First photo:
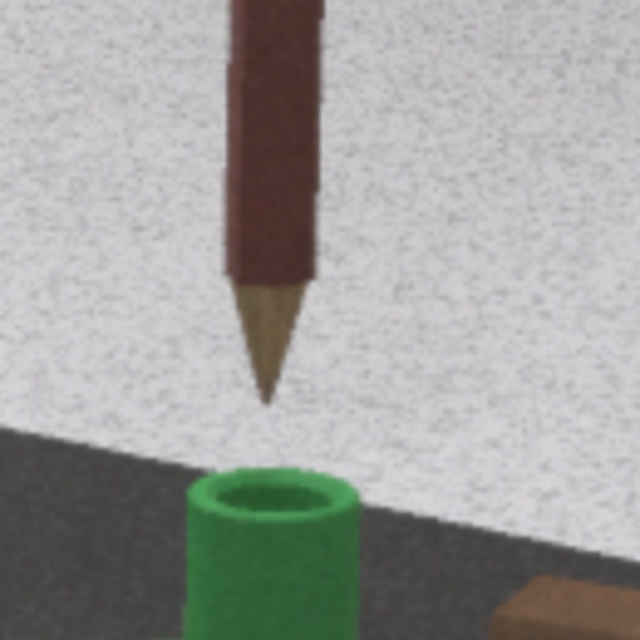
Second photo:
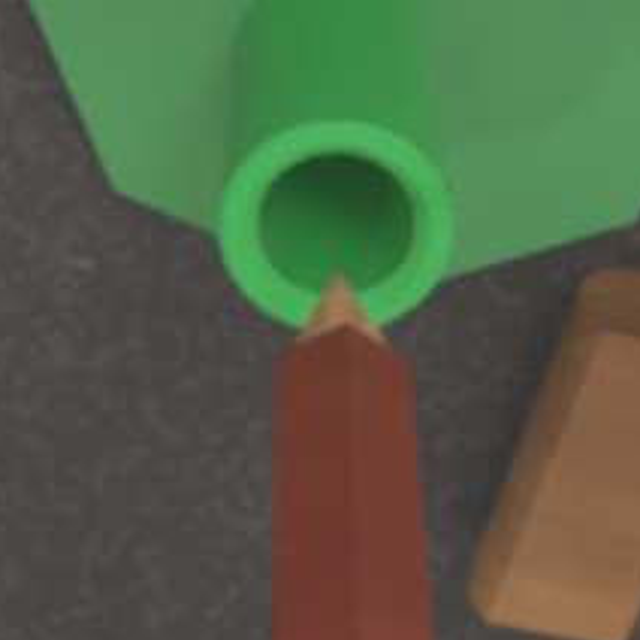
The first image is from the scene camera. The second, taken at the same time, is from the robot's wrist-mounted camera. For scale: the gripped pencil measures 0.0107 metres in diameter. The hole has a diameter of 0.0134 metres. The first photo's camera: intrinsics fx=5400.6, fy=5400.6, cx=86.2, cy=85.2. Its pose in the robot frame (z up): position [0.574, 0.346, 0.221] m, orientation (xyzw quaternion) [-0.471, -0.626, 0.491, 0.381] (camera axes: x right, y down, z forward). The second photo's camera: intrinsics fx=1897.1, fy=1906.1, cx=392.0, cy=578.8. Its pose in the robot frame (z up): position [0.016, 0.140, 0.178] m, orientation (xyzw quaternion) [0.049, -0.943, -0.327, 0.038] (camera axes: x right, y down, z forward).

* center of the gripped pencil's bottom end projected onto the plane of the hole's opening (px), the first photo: (264, 491)
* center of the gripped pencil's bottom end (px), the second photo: (338, 282)
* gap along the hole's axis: 10.2 mm
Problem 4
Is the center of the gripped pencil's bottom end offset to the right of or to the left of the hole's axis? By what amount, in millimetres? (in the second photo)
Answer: 0.0 mm
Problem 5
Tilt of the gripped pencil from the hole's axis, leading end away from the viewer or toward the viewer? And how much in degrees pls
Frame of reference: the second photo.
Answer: 0 degrees
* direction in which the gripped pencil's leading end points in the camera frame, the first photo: [-0.02, 0.97, 0.23]
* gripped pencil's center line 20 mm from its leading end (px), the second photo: (342, 426)
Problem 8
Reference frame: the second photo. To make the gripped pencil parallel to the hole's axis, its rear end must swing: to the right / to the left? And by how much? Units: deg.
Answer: 0 degrees
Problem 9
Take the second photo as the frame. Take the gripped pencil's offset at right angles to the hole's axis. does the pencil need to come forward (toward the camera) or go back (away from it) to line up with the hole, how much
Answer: back, 1.2 mm
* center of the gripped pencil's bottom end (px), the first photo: (266, 404)
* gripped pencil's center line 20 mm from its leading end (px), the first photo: (270, 232)
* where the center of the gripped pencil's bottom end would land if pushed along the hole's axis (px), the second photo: (335, 220)
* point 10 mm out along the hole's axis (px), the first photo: (276, 406)
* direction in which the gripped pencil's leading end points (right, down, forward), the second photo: [-0.04, -0.62, 0.78]
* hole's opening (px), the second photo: (336, 233)
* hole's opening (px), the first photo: (274, 491)
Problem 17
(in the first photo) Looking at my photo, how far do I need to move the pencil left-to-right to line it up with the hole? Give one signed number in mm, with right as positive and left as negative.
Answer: +1.2 mm
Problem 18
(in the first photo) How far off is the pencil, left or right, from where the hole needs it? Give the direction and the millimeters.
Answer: 1.2 mm left
